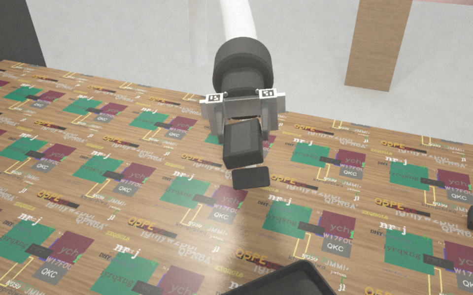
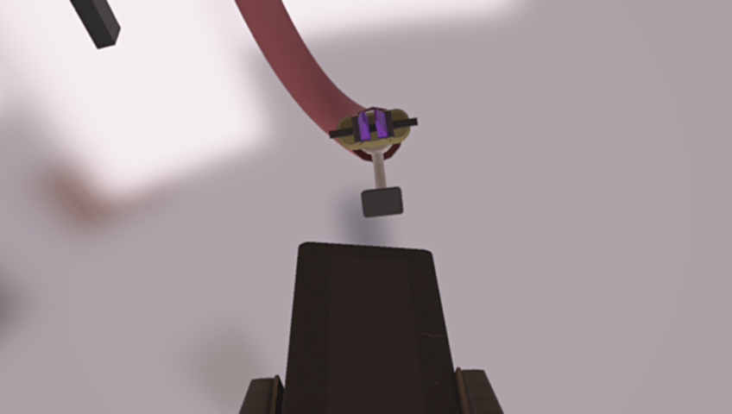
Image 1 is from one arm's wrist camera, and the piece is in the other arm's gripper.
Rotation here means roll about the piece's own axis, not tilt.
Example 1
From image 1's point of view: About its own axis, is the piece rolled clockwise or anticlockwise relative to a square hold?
Anticlockwise
